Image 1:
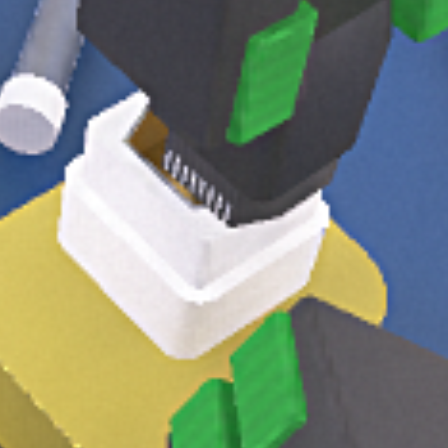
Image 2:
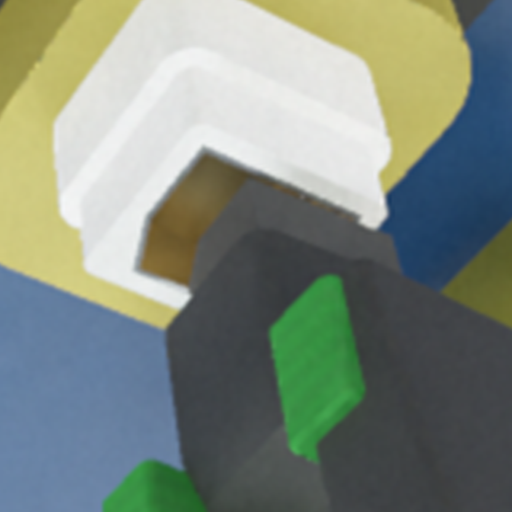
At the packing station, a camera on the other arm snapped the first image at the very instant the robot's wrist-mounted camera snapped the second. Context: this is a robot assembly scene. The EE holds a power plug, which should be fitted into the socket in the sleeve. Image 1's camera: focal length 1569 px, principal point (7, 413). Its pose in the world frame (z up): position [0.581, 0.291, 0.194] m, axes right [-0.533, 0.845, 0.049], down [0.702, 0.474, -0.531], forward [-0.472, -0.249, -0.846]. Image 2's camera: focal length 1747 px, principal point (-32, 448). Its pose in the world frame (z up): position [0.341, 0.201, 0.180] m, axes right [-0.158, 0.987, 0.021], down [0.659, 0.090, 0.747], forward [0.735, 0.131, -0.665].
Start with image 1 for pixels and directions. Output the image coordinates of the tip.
(238, 169)
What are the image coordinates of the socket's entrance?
(208, 145)
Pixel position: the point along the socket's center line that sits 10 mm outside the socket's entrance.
(221, 87)
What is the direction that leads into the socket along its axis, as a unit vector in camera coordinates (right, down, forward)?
[-0.05, 0.53, 0.85]
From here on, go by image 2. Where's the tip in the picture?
(277, 256)
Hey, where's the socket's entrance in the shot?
(233, 239)
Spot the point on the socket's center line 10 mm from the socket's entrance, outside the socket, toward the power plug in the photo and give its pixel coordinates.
(246, 307)
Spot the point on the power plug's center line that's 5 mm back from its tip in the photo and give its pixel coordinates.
(284, 289)
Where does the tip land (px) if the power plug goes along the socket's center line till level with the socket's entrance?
(277, 255)
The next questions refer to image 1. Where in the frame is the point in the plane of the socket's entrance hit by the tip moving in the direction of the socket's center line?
(238, 170)
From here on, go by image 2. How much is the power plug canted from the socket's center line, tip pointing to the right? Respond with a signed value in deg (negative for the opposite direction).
0
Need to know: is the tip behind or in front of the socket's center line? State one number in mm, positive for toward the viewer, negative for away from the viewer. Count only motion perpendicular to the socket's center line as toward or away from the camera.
-3.4
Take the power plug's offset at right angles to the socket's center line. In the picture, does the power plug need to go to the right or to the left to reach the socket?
It needs to go to the left.
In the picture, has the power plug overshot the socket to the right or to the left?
It has overshot to the right.
